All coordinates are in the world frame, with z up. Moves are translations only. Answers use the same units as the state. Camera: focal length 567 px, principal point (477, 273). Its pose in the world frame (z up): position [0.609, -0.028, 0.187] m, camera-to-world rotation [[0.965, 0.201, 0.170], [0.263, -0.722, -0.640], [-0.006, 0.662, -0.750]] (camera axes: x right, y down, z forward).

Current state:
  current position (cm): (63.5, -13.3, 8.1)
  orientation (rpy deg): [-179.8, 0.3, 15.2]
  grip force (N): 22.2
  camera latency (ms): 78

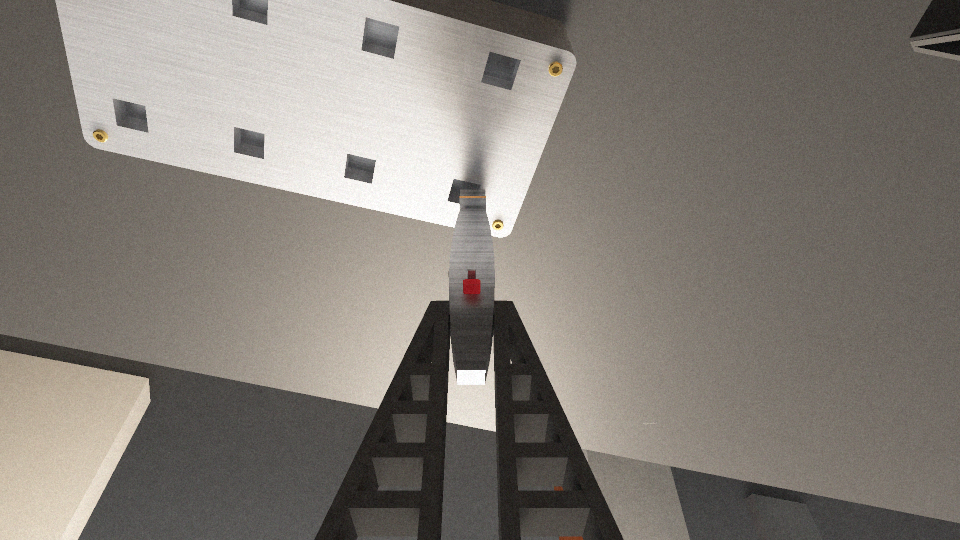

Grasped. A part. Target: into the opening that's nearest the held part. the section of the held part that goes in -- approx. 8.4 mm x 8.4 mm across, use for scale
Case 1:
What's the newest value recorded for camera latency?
78 ms

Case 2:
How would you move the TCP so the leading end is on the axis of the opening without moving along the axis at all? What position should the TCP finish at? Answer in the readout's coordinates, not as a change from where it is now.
(63.2, -13.2, 8.1)

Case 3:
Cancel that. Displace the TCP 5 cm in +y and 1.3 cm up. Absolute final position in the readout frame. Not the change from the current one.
(63.5, -8.3, 9.4)
